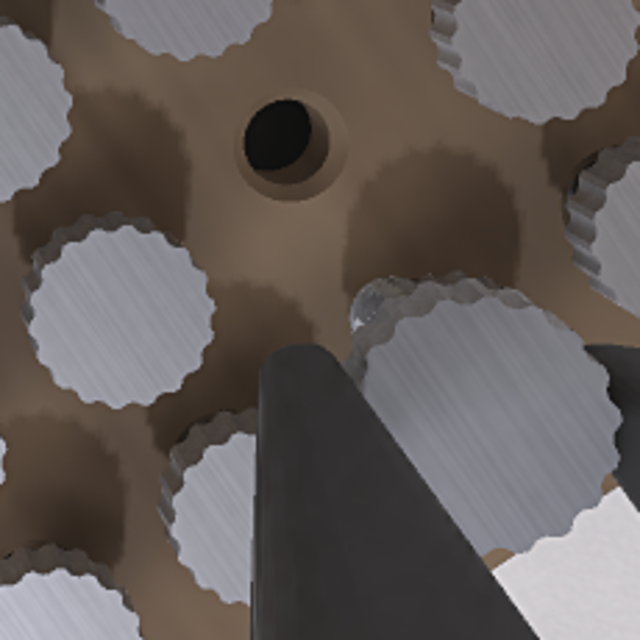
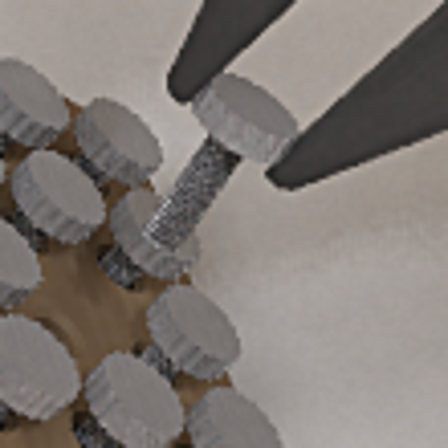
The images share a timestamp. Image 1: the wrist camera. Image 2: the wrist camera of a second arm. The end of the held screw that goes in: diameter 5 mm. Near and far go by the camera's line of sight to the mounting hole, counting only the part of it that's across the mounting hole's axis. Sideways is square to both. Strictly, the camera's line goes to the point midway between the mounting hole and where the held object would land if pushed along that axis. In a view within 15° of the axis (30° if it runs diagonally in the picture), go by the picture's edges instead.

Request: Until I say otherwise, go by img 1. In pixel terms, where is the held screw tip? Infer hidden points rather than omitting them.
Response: x=392, y=318
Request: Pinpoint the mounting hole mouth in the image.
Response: x=291, y=145
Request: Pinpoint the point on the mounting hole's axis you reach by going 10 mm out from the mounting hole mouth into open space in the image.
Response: x=340, y=180
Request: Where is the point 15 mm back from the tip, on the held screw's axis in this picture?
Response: x=458, y=396
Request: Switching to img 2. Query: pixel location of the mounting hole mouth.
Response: x=59, y=332
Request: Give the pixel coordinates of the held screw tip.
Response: x=160, y=240
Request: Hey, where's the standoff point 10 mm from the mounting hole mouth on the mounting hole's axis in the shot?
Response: x=113, y=278
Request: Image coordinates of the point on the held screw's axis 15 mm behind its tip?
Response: x=231, y=137
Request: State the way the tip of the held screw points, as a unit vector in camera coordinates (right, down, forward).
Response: [-0.51, 0.75, 0.42]
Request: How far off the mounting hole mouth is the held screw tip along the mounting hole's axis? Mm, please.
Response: 20 mm
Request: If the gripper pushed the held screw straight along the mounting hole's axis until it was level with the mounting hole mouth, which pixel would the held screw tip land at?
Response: x=47, y=351
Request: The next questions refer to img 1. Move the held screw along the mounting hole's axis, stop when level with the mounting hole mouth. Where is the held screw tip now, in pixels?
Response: x=283, y=223
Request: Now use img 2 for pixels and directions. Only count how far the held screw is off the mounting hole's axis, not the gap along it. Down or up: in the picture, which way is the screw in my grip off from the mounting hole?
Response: down
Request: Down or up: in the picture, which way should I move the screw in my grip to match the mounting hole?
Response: up
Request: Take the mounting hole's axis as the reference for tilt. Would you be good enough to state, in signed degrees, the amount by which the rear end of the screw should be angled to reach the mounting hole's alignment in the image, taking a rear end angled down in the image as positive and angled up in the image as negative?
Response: +9°
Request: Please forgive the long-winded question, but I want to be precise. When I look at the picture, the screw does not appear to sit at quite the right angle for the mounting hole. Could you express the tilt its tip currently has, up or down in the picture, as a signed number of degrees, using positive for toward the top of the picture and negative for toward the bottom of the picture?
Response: -9°
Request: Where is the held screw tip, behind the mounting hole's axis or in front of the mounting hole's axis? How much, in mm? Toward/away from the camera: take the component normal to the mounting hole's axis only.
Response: In front, 5 mm
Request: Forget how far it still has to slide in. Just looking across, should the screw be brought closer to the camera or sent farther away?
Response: farther away
